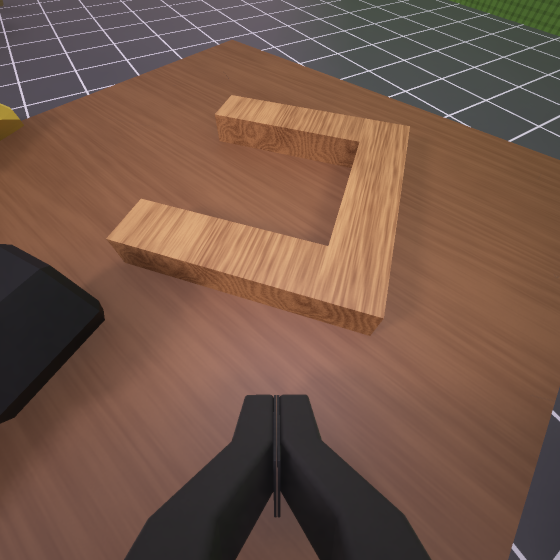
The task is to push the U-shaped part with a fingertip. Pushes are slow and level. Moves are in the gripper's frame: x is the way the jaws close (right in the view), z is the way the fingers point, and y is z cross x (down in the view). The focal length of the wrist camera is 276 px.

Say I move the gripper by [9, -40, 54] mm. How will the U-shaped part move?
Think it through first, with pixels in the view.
The push goes from [276, 421] to [295, 256].
In the view, it goes mostly up.
The center of mass is at [304, 191].
The push's line passes through the center of mass.
Pushing up, through the center of mass, slides it with almost no turn.
Answer: It slides along with almost no turn.

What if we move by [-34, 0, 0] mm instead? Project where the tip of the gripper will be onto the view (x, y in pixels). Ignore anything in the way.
[172, 422]

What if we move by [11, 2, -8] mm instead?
[312, 448]

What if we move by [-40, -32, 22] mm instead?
[164, 305]

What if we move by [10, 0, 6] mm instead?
[305, 406]
